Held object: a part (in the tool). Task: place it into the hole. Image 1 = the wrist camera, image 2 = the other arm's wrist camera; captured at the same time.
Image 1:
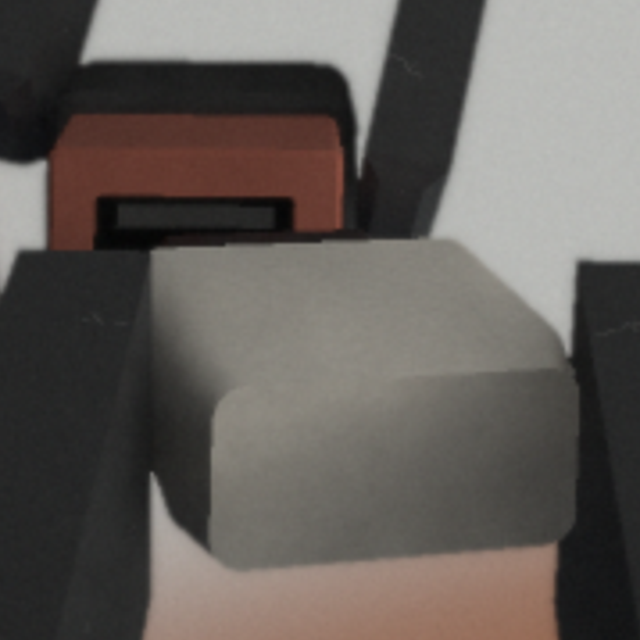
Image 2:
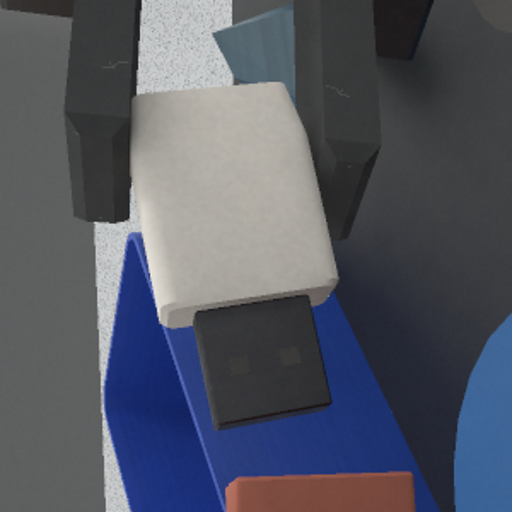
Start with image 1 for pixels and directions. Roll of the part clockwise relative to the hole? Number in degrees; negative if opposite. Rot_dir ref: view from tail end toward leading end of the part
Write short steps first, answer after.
Across its leading end, its midline runs from [161, 272] to [363, 264]
Matched to the hole, that would run from [161, 272] to [363, 264]
So it's rolled about 0°
Answer: 0
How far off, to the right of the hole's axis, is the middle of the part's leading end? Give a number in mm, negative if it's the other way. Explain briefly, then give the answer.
Leading end at [264, 268], hole at [195, 234]
Gap along the axis ≈ 6.4 mm
Pushed straight in, it lands at [264, 244]
Its miss has a component of 69.5 px to the right
Scale that way ≈ 16.34 px/mm
Offset = 69.5 / 16.34 = 4.3 mm
Answer: 4.3
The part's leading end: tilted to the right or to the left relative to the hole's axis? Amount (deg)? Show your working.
Leading end at [264, 268]
30 mm back along its center line: [375, 431]
If it were straight, that would be at [261, 425]
The difference has a component of 114.0 px to the right
At about 22.29 px/mm, that's 114.0 / 22.29 = 5.1 mm
Its tail end leans asin(5.1 / 30) = 10° that way, so its leading end points to the left
Answer: 10 deg left
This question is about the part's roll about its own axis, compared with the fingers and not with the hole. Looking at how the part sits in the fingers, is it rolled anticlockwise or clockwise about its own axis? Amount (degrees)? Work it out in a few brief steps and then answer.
Across its leading end, its midline runs from [161, 272] to [363, 264]
Square in the fingers, that would run from [161, 272] to [363, 265]
So it's rolled about 0°
Answer: 0 deg
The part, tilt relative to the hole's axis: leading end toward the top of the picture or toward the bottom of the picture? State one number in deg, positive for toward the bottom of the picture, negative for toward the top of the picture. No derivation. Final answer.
-1
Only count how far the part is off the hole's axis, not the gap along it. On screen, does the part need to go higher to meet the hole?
Yes
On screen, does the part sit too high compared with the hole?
No
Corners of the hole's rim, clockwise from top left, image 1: [94, 195], [296, 196], [294, 272], [93, 272]
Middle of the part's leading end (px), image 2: [273, 418]
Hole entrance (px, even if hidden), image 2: [317, 478]
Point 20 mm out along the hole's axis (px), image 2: [310, 289]
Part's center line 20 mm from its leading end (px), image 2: [235, 235]
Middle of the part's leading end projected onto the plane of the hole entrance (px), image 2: [275, 480]
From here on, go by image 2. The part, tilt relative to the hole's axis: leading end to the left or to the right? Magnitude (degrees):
10 deg right
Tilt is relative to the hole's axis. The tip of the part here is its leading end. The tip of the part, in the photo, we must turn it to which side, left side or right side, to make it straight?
left
